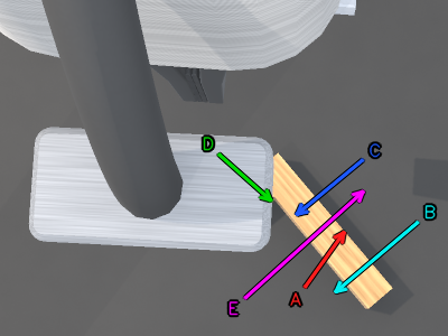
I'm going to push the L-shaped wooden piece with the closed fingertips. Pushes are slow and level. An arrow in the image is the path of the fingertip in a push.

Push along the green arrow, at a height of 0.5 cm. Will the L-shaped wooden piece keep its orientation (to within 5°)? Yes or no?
Yes
